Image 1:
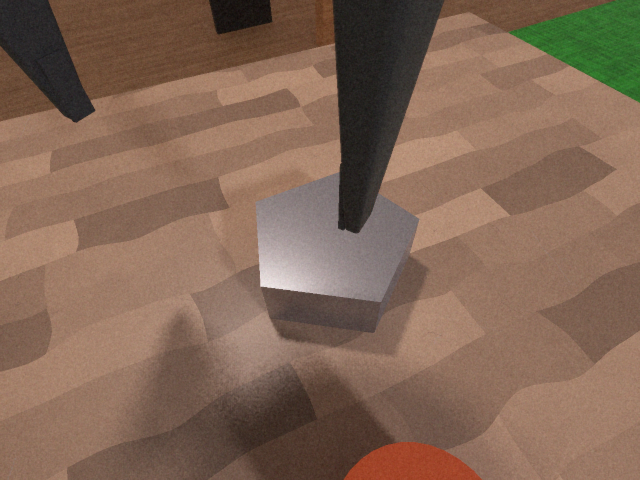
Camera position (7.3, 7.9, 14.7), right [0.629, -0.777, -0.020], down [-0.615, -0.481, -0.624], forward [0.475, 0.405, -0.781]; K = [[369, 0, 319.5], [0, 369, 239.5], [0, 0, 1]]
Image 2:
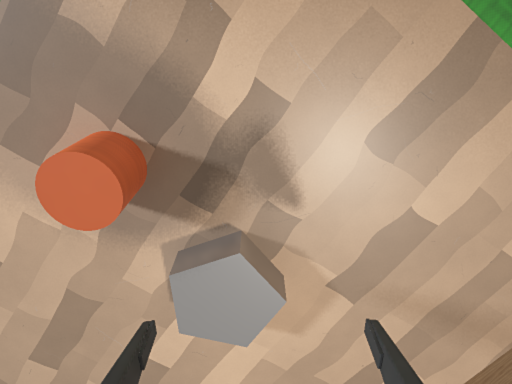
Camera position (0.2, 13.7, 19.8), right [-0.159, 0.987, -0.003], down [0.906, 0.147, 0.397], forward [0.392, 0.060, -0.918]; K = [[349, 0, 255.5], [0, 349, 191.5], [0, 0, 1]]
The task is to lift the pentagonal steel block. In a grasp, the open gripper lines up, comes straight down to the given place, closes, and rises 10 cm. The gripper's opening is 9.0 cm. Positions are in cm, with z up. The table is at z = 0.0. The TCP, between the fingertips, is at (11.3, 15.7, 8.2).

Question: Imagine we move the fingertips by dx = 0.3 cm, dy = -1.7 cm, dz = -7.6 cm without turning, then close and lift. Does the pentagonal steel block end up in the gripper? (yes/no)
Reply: no

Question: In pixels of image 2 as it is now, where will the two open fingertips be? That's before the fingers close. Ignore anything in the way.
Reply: (161, 237) and (303, 236)
